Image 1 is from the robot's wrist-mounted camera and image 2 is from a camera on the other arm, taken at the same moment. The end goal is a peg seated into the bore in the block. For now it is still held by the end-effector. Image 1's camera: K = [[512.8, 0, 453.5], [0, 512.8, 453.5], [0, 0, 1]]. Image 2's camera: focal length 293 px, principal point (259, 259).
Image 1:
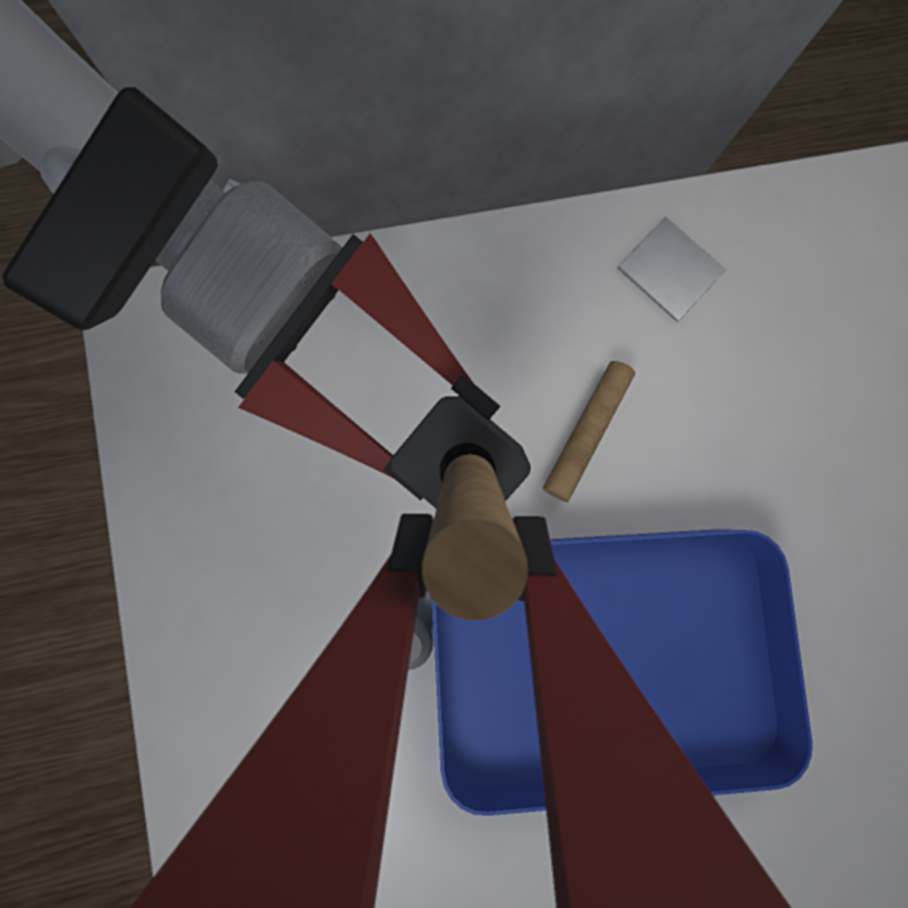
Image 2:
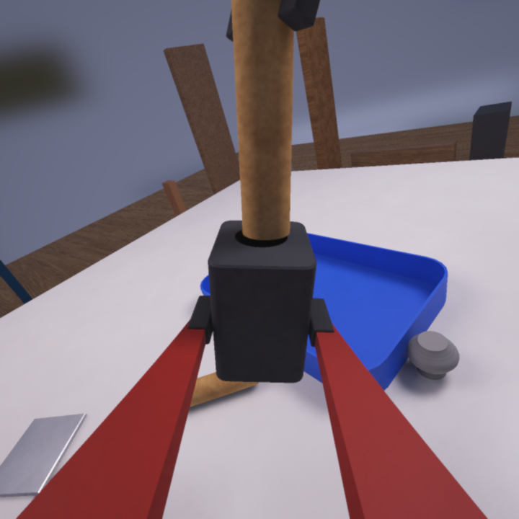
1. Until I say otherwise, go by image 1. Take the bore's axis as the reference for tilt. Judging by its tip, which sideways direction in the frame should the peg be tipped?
Right

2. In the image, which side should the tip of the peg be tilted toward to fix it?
Right

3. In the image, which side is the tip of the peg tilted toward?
Left

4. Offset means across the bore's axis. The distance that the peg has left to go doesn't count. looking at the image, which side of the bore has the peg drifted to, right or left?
right

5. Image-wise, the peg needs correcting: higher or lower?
Higher

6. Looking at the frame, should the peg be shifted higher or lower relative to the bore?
Higher

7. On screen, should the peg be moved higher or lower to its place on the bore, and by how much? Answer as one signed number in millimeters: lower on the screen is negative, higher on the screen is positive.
+4.0 mm
